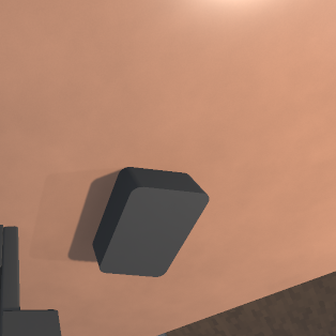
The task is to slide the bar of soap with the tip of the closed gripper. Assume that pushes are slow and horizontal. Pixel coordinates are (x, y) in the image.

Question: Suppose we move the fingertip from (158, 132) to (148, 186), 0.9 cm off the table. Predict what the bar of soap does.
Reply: It slides along with almost no turn.
